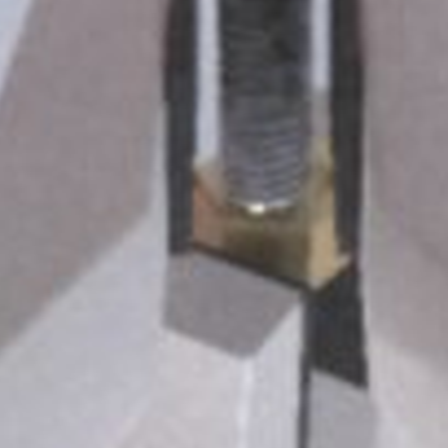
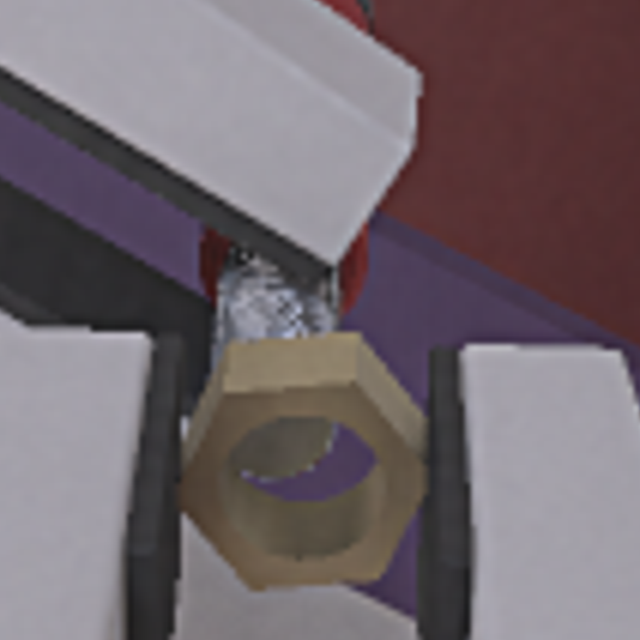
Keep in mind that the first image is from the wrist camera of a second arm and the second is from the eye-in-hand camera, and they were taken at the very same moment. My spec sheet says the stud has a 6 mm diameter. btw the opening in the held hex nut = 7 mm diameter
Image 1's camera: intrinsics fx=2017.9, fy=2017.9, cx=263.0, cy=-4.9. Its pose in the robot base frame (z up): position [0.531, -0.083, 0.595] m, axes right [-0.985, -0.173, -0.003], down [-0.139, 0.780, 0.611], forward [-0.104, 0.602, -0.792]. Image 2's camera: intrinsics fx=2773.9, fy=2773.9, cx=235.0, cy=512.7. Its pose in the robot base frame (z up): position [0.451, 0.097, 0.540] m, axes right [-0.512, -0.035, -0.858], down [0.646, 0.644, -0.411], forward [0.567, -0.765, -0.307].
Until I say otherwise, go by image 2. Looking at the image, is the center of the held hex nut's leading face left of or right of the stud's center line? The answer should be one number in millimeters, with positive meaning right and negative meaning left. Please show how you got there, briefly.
Leading end at [304, 432], stud at [270, 422]
Gap along the axis ≈ 0.7 mm
Pushed straight on, it lands at [304, 425]
Its miss has a component of 34.3 px right
Scale that way ≈ 22.73 px/mm
Offset = 34.3 / 22.73 = 1.5 mm
=> 1.5
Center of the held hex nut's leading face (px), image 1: [277, 178]
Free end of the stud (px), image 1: [265, 181]
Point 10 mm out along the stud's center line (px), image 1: [266, 306]
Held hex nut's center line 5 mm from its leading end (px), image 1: [275, 240]
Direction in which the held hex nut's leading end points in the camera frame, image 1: [0.02, -0.85, -0.53]
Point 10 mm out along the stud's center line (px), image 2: [262, 529]
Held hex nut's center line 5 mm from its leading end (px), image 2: [302, 487]
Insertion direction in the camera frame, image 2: [0.04, -0.46, 0.88]
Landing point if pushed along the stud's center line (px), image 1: [276, 168]
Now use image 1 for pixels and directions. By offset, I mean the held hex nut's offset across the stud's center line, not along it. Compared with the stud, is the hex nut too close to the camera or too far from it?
Too far
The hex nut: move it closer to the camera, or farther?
Closer
